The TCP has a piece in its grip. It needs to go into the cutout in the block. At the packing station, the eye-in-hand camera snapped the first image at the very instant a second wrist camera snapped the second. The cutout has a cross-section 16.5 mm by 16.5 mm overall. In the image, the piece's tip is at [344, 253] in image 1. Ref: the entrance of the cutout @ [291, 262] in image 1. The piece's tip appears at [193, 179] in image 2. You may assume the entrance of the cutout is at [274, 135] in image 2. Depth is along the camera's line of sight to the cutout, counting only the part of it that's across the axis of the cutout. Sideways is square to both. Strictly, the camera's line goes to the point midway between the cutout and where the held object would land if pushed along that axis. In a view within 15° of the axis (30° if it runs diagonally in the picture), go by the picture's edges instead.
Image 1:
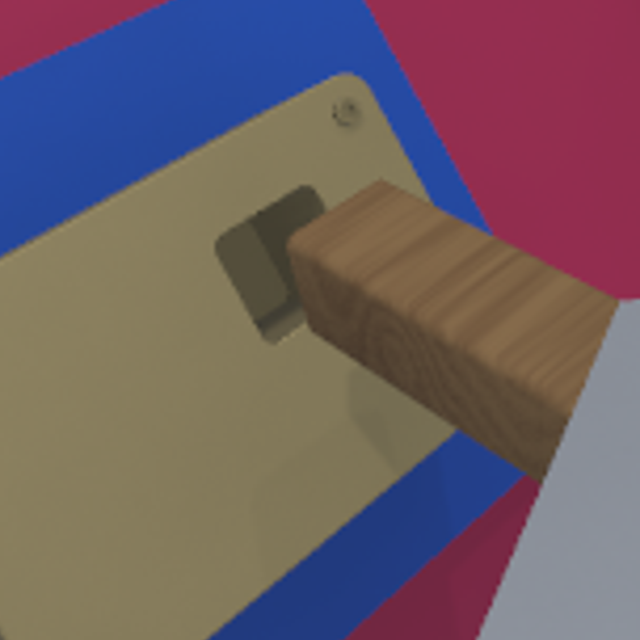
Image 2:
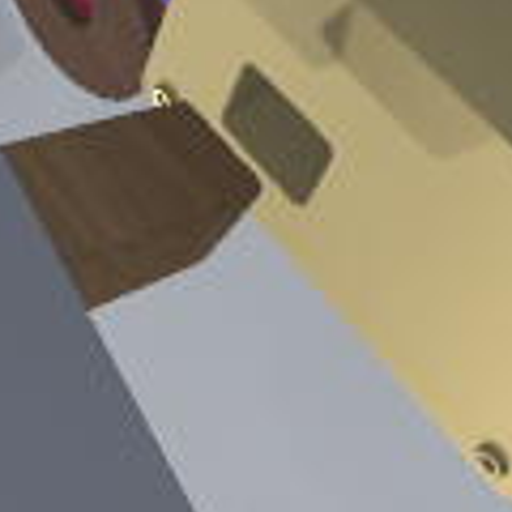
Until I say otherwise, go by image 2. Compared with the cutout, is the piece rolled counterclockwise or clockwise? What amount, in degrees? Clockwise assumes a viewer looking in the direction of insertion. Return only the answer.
0.0 deg

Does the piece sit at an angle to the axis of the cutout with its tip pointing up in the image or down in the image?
down

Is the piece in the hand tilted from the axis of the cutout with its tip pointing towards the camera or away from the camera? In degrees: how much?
29.5 deg away

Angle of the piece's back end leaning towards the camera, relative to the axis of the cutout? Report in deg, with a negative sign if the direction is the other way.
29.5

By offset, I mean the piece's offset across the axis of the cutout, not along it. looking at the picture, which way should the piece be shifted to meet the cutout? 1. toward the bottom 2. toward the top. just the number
1

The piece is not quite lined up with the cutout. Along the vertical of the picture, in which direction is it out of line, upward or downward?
Upward
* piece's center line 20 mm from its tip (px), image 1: [443, 310]
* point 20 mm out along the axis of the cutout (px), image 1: [351, 246]
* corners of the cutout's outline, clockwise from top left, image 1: [210, 242], [311, 181], [366, 281], [269, 348]
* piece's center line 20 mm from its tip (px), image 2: [111, 207]
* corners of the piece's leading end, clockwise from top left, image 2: [186, 103], [261, 184], [200, 257], [130, 174]
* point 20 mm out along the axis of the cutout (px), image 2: [169, 206]
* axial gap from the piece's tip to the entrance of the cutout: 15.1 mm
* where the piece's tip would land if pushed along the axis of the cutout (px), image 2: [271, 126]
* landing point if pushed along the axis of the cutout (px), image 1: [299, 265]
